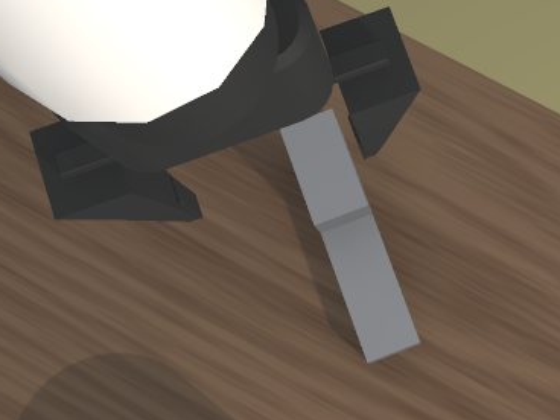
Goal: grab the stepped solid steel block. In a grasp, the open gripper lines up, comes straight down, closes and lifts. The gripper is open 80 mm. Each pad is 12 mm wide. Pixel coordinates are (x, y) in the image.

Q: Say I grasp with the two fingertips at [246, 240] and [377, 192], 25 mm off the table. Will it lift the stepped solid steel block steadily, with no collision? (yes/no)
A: yes
